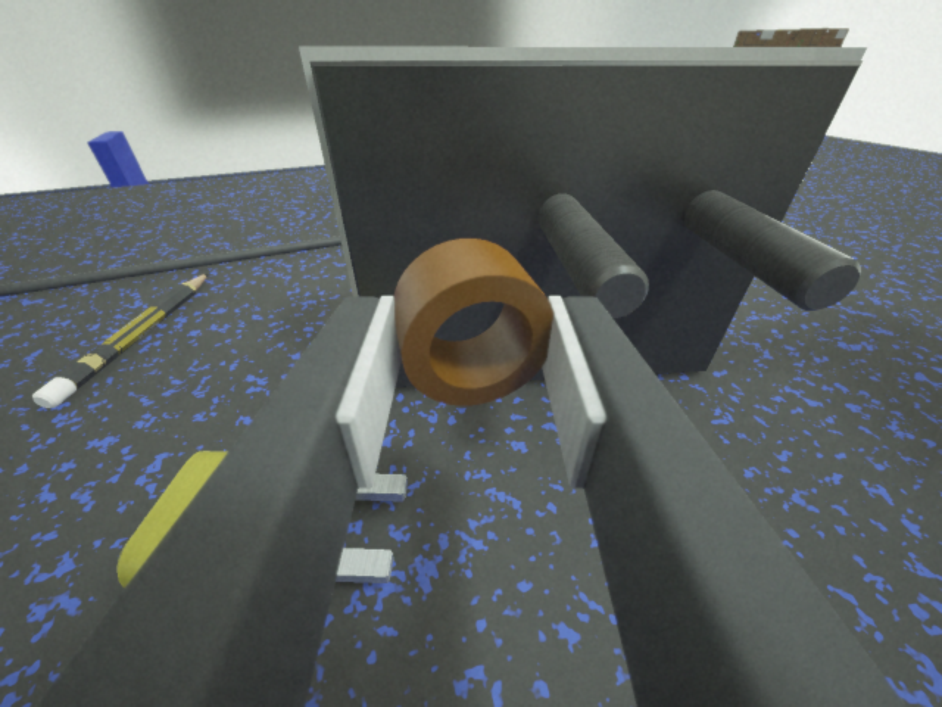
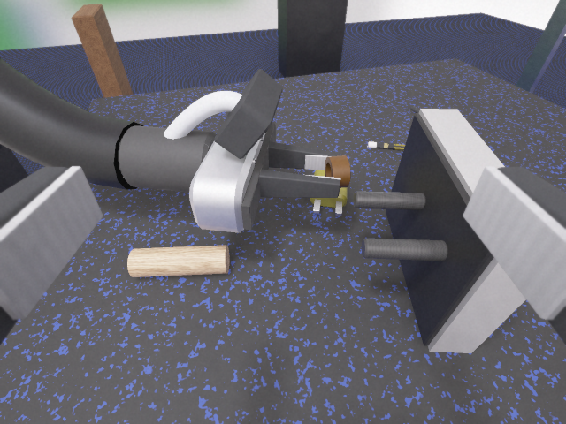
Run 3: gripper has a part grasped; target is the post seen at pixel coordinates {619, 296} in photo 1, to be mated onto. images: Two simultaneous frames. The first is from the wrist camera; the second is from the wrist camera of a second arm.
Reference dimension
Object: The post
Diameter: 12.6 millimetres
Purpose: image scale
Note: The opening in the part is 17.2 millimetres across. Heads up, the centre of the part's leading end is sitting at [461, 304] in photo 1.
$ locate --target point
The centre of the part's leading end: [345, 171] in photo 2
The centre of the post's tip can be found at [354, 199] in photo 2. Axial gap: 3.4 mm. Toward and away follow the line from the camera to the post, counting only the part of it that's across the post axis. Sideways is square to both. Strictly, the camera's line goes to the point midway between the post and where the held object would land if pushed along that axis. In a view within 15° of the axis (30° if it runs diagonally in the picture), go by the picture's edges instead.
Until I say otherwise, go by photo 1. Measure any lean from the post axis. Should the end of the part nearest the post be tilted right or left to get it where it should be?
right

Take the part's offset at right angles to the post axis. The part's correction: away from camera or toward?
Away from the camera.

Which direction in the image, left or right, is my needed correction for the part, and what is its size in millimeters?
Right, 28.1 mm

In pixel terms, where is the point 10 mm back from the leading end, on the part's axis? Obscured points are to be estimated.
[475, 334]

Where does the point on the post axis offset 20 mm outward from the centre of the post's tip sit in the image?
[666, 358]

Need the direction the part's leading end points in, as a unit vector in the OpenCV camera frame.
[-0.26, -0.60, 0.76]

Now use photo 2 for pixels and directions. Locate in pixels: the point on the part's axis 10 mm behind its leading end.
[333, 172]

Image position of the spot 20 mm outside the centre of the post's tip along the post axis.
[326, 199]

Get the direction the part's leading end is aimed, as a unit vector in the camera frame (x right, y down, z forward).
[0.99, -0.09, 0.09]

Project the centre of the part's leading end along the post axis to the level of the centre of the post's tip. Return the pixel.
[349, 171]

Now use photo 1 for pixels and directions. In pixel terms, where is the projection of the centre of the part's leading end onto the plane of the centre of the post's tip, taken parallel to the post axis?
[460, 294]
